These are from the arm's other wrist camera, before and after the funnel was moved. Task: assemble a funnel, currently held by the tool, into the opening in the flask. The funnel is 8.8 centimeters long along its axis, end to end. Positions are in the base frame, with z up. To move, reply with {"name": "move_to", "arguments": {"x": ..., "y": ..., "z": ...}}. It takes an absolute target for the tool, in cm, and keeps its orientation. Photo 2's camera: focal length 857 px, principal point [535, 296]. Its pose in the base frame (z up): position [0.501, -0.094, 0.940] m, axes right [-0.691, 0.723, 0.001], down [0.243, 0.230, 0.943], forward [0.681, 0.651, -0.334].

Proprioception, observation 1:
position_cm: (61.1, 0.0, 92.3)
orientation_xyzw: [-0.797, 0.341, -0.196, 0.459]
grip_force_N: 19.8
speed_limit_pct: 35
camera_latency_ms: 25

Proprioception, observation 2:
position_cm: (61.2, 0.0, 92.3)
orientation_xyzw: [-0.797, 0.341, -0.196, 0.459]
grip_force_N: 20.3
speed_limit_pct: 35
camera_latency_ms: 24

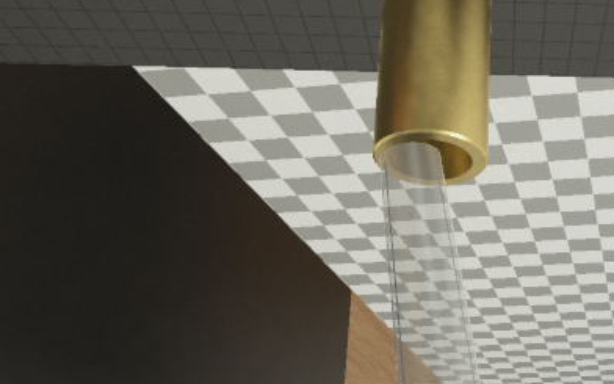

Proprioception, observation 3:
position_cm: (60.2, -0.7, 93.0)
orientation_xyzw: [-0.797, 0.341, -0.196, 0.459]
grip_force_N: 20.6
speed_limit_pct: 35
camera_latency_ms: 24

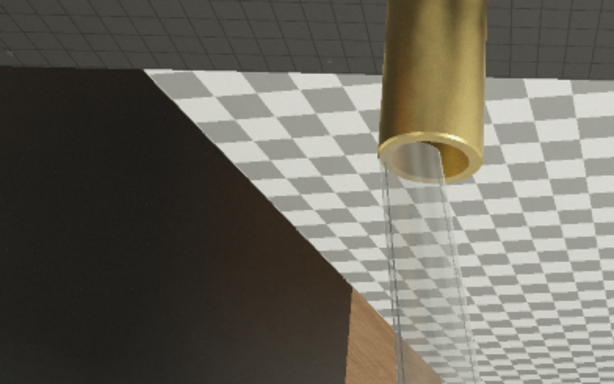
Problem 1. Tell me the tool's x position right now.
60.2 cm
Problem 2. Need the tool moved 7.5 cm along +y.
{"name": "move_to", "arguments": {"x": 60.2, "y": 6.8, "z": 93.0}}
